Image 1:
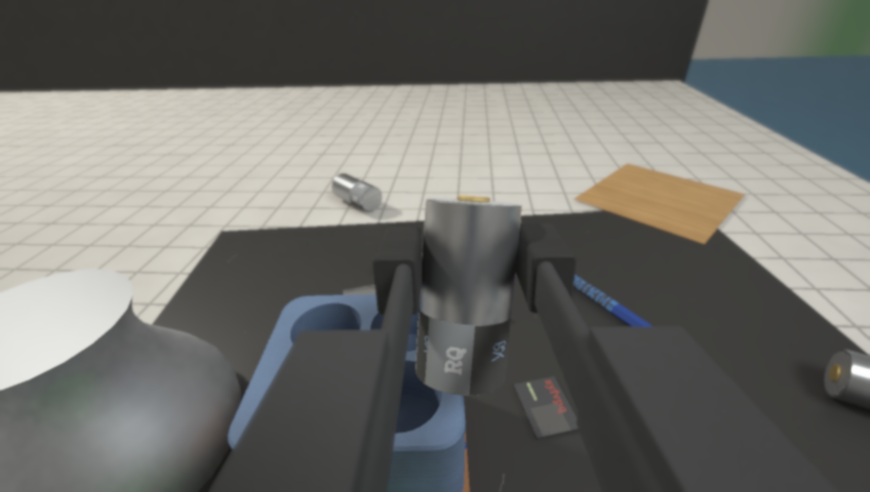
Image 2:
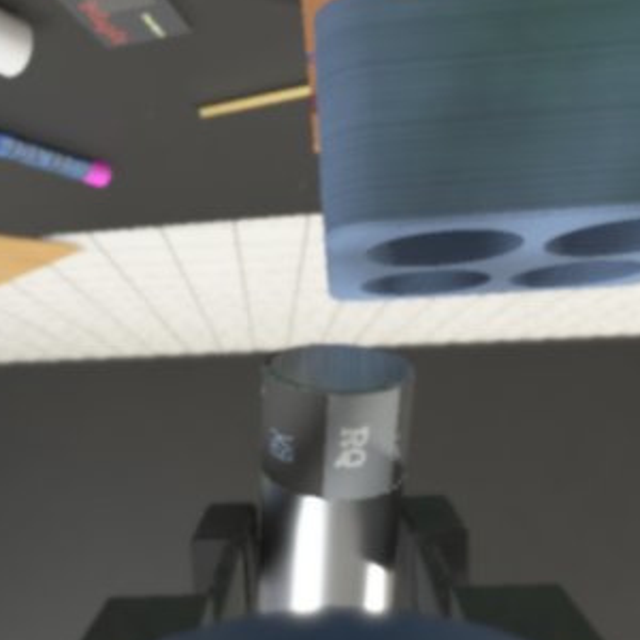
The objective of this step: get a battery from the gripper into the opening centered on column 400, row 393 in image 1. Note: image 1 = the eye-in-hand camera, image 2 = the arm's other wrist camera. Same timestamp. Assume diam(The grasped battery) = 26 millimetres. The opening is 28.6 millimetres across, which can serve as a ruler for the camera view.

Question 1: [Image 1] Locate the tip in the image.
[459, 373]
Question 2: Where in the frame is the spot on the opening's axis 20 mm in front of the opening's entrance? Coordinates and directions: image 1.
[394, 353]
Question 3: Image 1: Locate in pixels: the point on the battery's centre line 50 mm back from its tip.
[473, 201]
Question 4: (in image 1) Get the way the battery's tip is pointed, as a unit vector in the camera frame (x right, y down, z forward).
[-0.06, 0.99, 0.16]
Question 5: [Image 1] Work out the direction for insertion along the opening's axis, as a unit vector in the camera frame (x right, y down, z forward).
[0.03, 0.83, 0.56]
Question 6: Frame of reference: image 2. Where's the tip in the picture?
[338, 365]
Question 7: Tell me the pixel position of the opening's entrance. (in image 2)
[442, 249]
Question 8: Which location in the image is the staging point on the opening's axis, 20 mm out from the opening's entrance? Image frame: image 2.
[448, 359]
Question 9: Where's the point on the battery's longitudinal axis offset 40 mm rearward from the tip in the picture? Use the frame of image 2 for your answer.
[327, 561]
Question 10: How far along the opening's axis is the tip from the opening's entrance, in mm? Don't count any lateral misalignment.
20.8 mm
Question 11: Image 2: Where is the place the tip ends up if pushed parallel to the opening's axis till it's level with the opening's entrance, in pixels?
[332, 245]
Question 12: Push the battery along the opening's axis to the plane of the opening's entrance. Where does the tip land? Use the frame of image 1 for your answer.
[459, 415]
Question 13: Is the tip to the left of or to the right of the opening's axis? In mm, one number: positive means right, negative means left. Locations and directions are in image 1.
19.1
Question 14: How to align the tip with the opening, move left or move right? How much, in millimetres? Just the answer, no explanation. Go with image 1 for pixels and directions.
Left, 19.1 mm
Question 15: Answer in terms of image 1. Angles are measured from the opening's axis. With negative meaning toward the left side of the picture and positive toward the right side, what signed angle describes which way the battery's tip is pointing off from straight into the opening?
-7°
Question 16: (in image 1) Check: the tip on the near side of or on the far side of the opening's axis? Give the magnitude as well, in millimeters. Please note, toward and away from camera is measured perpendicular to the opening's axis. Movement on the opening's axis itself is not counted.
Near side, 10.0 mm
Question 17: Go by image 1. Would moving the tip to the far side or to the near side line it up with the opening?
Far side
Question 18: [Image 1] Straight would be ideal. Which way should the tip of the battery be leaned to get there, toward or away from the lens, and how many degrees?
Away from the lens, 25°
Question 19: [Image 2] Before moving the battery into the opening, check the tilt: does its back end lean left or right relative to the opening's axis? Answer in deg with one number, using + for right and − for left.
-7
